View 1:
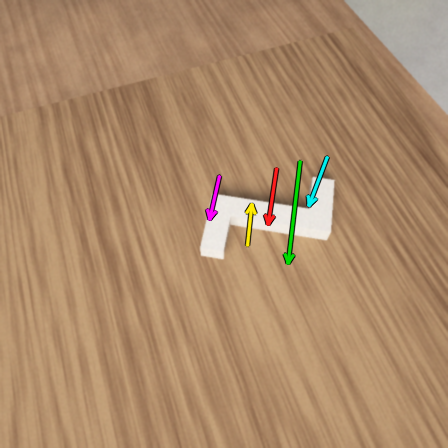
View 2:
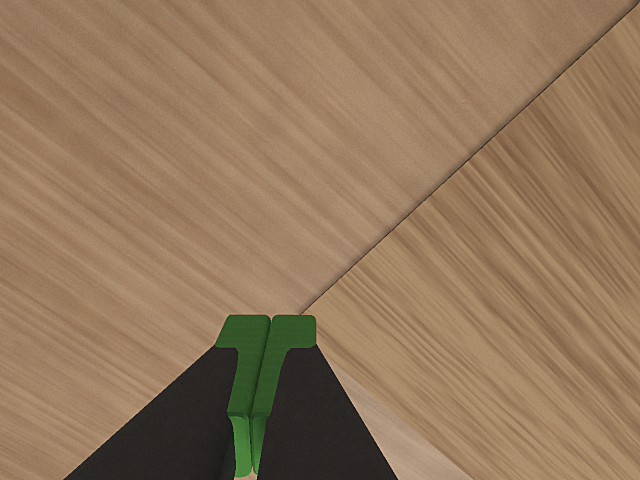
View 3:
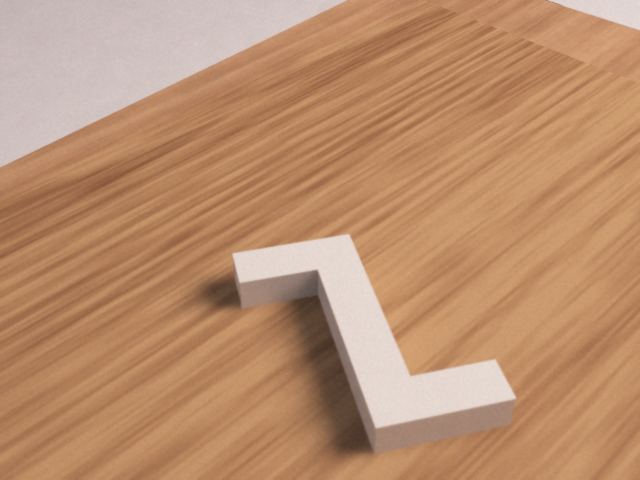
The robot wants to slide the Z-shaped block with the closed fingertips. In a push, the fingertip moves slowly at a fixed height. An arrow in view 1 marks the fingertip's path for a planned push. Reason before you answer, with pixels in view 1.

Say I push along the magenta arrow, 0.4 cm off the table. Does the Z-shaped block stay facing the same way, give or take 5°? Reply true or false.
Center of mass: (269, 216)
Path: (219, 176) to (209, 218)
Looking along the push, its line passes 4.0 cm right of the center of mass.
Pushing on the right turns it counterclockwise.
Answer: false
